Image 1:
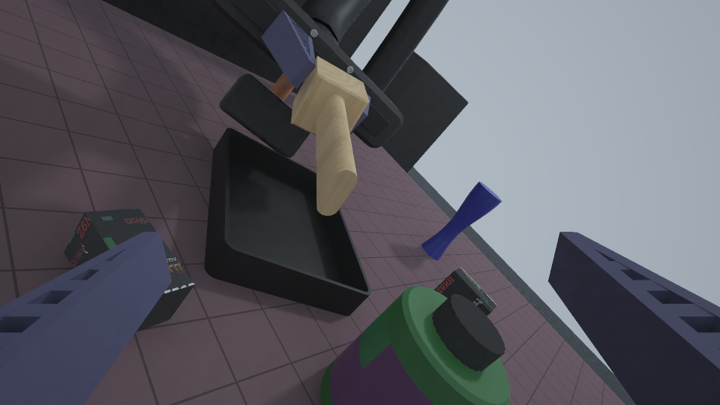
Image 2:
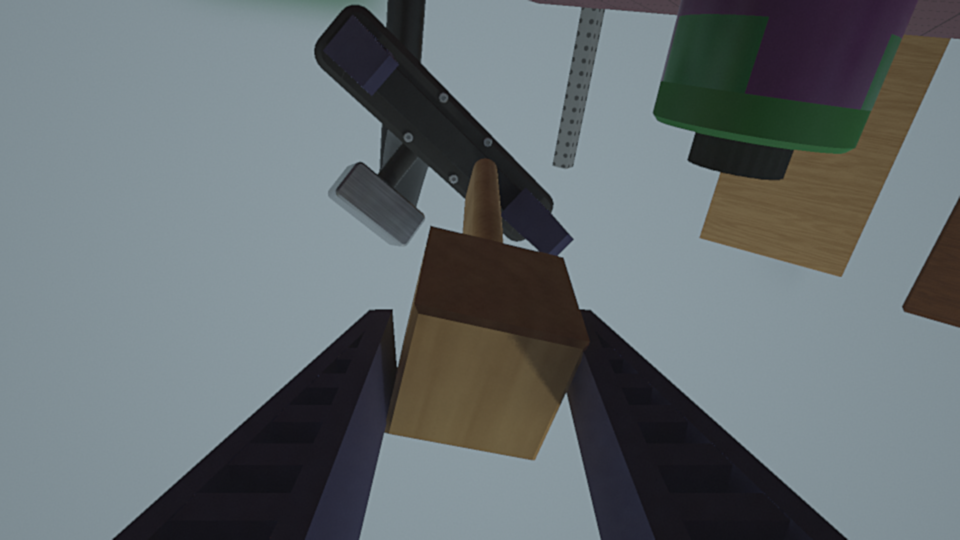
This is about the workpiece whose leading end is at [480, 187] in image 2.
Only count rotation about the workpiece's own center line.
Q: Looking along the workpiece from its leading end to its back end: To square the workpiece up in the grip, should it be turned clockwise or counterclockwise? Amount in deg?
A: 14.8 degrees clockwise

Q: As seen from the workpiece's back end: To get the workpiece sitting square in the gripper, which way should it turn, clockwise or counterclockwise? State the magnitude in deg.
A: 14.8 degrees counterclockwise

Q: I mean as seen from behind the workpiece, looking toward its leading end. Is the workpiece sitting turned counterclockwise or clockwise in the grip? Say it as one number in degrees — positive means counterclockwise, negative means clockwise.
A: -14.8

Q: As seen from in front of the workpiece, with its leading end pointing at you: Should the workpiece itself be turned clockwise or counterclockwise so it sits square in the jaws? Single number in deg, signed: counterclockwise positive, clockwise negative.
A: -14.8
